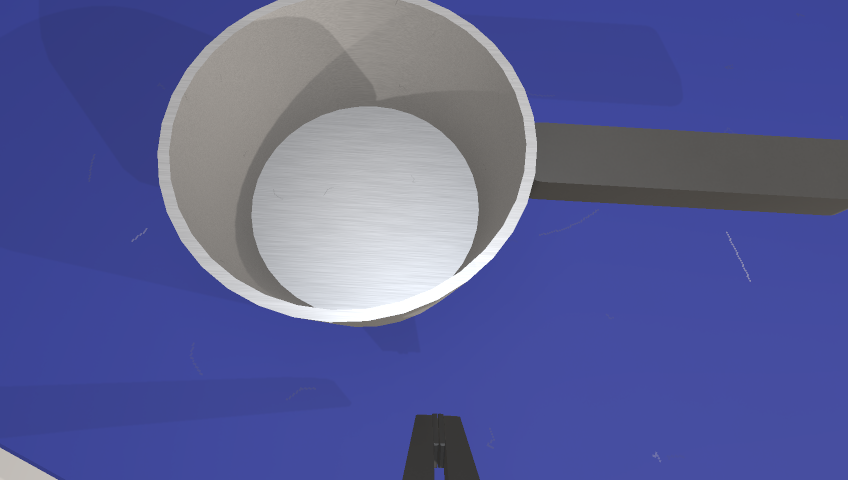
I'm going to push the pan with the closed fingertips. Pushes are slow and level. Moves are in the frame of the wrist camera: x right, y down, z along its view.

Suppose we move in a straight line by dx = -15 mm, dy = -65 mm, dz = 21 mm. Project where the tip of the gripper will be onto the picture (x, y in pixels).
(396, 235)

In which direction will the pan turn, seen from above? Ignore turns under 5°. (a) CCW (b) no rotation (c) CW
b

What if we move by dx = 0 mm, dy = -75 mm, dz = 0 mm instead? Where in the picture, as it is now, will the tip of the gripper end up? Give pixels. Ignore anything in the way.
(437, 208)

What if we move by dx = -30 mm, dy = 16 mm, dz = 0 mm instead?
(349, 469)

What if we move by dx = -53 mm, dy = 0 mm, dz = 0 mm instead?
(283, 424)

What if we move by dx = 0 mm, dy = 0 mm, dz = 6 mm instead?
(436, 418)

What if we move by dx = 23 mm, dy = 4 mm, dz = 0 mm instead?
(504, 435)

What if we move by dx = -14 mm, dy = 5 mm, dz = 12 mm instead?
(399, 425)
